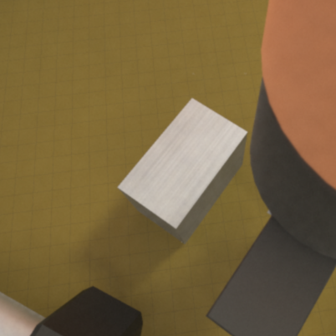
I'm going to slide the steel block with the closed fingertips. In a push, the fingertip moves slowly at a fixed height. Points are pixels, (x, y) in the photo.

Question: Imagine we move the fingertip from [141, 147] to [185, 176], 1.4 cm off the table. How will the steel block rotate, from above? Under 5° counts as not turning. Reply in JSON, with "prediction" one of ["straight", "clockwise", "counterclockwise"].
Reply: {"prediction": "straight"}
